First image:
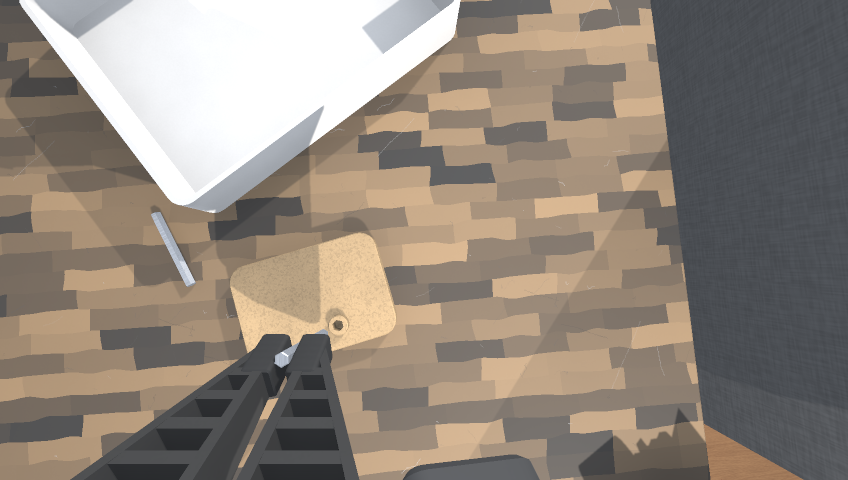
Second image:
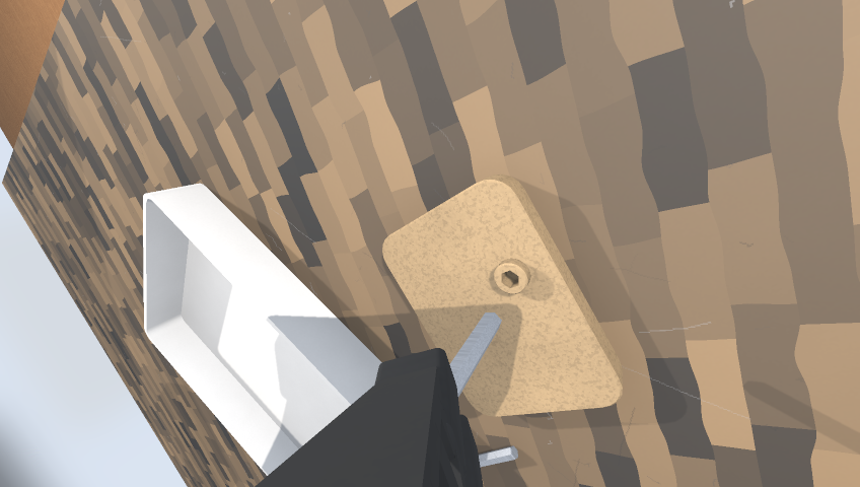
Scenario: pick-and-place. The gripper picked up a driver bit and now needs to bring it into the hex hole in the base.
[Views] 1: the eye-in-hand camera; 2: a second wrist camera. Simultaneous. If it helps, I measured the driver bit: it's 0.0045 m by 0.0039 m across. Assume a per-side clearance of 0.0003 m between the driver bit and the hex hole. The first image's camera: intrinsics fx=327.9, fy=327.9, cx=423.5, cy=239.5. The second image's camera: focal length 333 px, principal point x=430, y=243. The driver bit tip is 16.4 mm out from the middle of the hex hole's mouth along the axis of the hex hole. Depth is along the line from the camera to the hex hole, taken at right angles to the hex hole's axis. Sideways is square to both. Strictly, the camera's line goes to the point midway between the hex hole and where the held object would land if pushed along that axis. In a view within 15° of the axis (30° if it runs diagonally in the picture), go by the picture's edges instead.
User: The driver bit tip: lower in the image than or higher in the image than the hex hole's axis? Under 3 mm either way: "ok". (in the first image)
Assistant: ok
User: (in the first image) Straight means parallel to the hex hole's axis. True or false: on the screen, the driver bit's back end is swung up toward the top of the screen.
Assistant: True
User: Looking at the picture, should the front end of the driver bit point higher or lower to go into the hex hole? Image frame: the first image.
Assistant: higher
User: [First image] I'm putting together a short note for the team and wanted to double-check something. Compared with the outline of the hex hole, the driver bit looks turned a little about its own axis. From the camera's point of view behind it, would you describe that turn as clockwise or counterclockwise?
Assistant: Clockwise
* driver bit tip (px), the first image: x=323, y=334
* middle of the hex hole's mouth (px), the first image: x=337, y=325
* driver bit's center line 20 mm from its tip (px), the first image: x=305, y=345
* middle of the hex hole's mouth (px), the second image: x=509, y=279
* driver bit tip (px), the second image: x=492, y=319
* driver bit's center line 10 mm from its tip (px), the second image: x=475, y=347
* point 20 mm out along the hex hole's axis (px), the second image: x=483, y=320
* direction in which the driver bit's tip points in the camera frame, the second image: [0.50, -0.37, 0.79]
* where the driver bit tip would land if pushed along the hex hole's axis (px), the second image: x=512, y=286
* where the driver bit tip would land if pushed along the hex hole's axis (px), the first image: x=333, y=326
